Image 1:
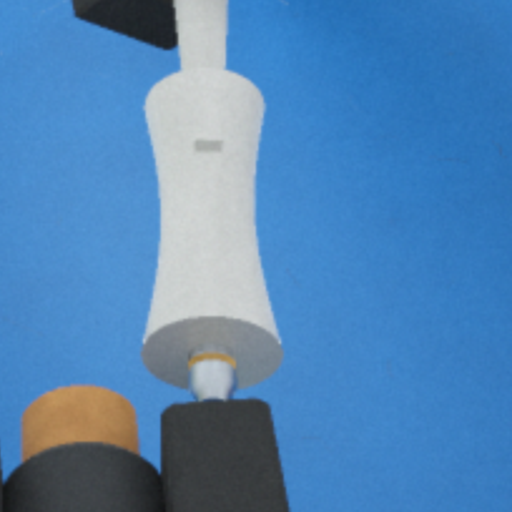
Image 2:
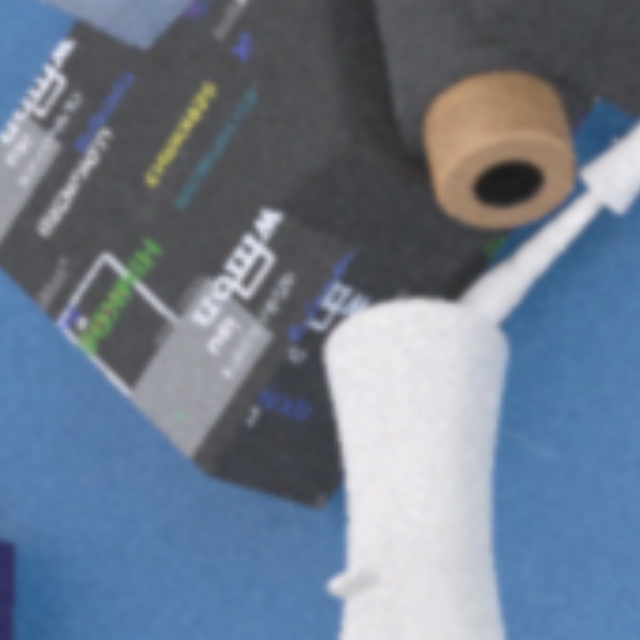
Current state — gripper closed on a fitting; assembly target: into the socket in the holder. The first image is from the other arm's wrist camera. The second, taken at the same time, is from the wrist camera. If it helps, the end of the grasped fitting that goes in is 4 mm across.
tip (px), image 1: [213, 405]
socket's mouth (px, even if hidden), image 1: [78, 416]
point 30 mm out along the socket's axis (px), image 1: [64, 146]
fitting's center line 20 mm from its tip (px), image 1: [207, 206]
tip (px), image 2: [415, 299]
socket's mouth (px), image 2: [508, 184]
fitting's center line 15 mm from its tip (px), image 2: [419, 492]
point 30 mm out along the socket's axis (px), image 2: [605, 593]
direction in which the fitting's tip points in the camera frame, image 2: [-0.06, -0.79, 0.61]
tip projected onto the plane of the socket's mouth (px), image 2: [412, 285]
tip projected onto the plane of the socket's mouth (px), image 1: [215, 418]
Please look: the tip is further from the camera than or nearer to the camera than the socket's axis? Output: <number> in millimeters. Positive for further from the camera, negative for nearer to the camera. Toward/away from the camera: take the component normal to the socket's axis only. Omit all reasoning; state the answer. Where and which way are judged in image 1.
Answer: +2.2
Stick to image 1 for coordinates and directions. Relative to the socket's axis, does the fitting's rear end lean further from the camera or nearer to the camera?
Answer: nearer
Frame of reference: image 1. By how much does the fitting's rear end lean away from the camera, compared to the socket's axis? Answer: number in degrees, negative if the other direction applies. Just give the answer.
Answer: -4
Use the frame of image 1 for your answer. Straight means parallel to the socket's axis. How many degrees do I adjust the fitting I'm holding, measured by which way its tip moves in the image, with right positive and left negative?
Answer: 6°
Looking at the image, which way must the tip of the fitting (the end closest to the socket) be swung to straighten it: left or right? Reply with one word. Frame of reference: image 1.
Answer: right
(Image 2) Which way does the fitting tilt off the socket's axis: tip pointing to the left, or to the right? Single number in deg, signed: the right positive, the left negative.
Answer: +7
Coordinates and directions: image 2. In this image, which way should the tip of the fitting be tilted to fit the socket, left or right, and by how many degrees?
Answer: Left, 7 degrees
